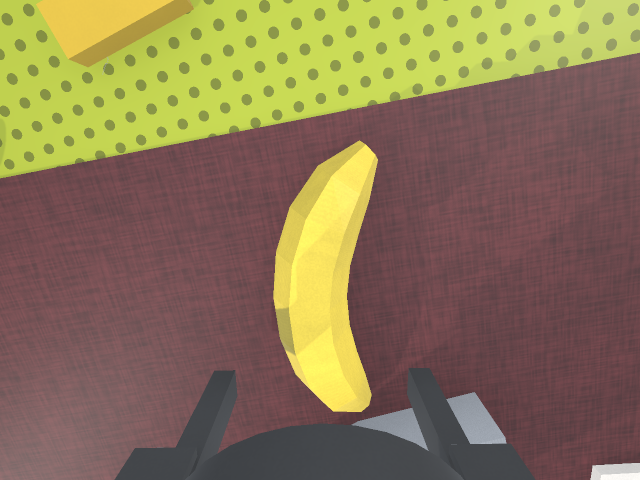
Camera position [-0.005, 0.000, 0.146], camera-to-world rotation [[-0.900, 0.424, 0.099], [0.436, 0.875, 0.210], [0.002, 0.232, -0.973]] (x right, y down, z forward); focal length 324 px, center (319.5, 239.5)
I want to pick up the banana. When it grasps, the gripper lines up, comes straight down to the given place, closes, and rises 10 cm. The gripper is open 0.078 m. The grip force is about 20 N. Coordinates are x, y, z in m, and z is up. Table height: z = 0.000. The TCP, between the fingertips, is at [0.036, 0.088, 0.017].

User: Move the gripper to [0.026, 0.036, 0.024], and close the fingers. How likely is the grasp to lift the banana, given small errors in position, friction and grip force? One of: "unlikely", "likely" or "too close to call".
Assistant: too close to call

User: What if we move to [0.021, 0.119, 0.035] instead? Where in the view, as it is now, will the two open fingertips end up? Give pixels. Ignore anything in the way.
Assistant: [293, 453] and [479, 451]

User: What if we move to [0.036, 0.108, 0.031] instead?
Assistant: [252, 440] and [433, 438]
